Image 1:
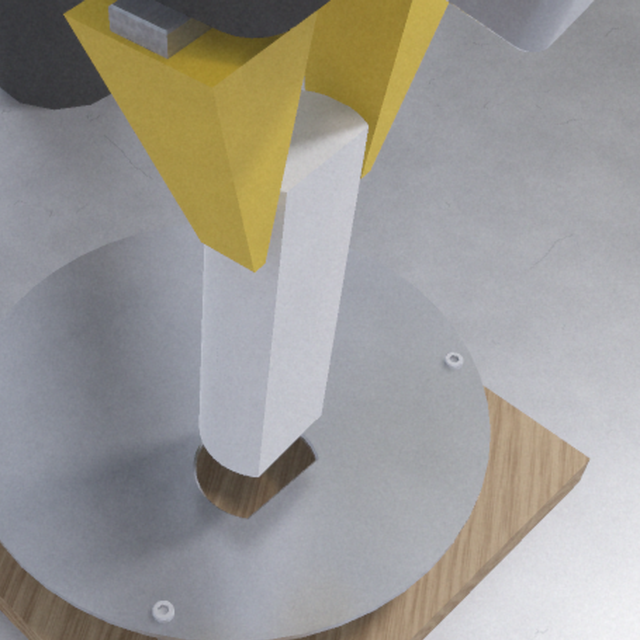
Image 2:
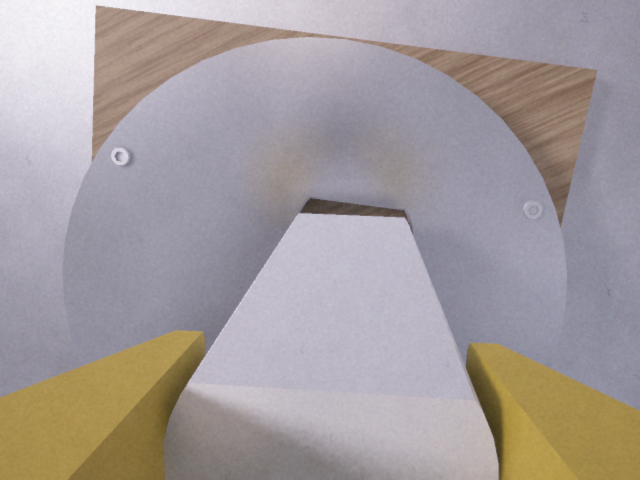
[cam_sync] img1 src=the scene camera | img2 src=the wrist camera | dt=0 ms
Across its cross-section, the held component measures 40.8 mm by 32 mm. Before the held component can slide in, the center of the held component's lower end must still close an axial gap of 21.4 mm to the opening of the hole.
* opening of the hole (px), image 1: [256, 466]
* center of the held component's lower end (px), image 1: [261, 426]
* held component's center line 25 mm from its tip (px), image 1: [266, 376]
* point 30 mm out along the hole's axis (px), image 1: [259, 412]
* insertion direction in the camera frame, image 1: [0.01, 0.61, 0.80]
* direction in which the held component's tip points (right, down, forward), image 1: [-0.02, 0.63, 0.78]
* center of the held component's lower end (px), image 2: [349, 251]
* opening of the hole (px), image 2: [352, 237]
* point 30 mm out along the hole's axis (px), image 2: [354, 259]
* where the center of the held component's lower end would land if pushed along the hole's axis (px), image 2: [349, 236]
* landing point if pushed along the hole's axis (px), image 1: [259, 464]
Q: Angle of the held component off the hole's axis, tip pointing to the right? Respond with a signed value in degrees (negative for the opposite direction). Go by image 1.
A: -1
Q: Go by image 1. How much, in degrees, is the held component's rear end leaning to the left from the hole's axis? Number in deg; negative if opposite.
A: -1
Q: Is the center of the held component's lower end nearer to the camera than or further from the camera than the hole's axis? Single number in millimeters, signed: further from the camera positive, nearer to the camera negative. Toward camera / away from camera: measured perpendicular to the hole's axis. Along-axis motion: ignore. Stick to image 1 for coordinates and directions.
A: 0.9
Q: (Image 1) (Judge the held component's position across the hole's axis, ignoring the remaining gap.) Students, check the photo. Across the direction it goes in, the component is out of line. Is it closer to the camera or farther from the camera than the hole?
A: Farther
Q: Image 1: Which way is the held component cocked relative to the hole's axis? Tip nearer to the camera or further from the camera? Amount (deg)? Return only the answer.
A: 2° nearer
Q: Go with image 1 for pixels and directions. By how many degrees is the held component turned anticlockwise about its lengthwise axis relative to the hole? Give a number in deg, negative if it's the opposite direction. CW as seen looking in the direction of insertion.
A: 6
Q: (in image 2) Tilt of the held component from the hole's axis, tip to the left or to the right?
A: right
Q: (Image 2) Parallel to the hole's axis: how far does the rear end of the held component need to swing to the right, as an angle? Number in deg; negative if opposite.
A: 2
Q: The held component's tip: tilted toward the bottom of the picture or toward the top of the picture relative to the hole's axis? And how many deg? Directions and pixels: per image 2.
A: 0°
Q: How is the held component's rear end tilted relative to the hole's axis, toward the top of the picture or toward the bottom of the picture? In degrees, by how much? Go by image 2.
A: 0°
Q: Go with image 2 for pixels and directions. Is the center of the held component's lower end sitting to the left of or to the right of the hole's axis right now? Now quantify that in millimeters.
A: 1.2 mm left
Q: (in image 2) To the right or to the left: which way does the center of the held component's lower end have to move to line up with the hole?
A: right
